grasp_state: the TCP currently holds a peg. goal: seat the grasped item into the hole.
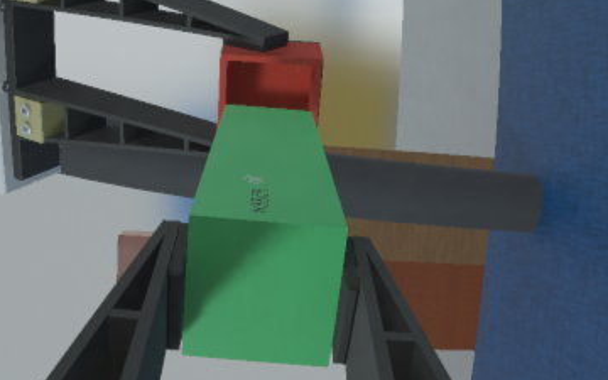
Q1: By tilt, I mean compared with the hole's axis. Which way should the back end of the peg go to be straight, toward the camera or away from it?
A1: Away from the camera, by 8°.

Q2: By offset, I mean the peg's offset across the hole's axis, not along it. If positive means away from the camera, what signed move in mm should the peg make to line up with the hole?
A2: -5.0 mm

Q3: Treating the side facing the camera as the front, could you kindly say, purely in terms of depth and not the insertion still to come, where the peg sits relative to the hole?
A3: Behind it

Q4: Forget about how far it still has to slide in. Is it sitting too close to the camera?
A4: No
